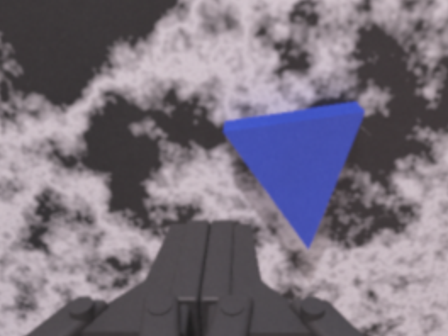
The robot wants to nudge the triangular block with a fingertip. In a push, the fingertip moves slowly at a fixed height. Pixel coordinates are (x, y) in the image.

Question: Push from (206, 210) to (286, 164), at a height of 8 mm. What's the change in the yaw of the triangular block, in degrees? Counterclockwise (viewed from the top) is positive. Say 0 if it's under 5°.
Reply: 0
